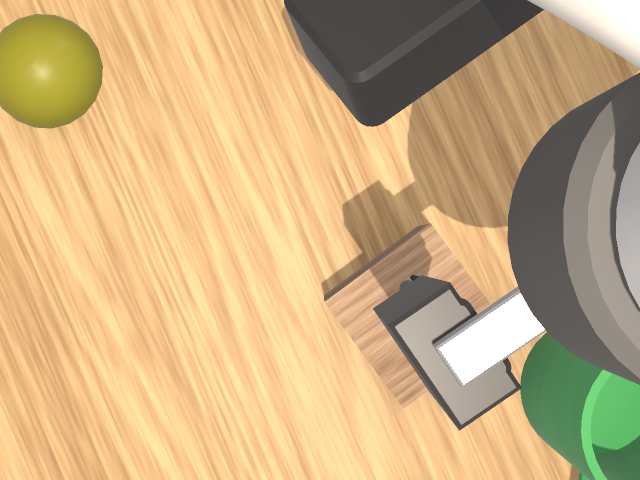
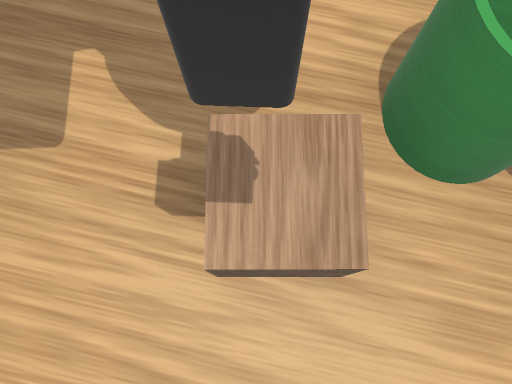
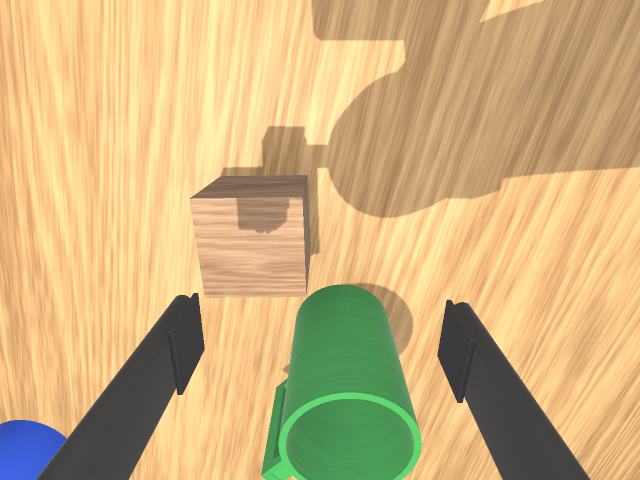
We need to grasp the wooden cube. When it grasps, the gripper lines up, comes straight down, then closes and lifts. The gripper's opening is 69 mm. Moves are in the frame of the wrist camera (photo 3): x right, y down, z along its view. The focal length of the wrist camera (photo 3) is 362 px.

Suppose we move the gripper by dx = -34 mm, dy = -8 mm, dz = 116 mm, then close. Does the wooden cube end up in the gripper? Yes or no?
Yes

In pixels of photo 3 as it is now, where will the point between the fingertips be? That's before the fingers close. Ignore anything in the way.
(265, 266)

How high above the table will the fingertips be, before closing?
26 mm

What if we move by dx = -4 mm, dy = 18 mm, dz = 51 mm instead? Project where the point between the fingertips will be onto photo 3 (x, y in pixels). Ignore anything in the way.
(312, 339)

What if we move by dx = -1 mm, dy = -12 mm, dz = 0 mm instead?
(319, 285)
